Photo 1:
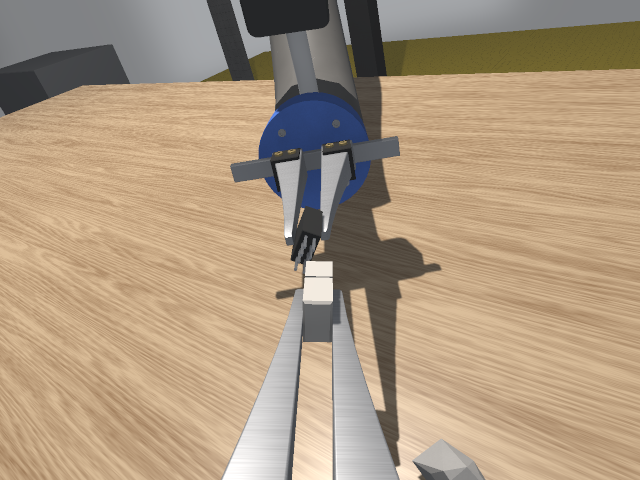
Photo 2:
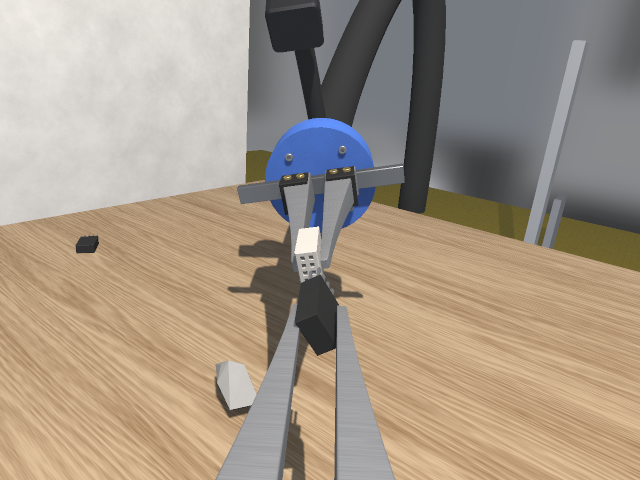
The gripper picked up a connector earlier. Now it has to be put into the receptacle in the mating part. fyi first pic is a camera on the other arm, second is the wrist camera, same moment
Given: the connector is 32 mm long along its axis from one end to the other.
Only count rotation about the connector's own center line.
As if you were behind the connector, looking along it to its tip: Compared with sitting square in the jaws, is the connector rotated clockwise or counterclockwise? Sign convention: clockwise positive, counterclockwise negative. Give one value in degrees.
-30
